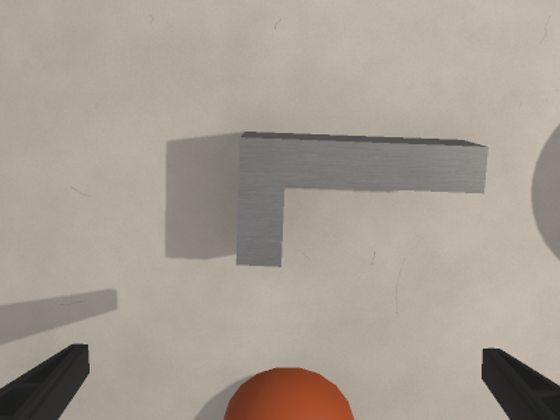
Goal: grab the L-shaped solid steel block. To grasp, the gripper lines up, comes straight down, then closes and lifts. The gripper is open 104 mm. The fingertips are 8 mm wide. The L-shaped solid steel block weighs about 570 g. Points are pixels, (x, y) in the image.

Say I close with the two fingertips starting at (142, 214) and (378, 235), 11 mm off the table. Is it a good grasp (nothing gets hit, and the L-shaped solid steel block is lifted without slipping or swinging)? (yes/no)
yes
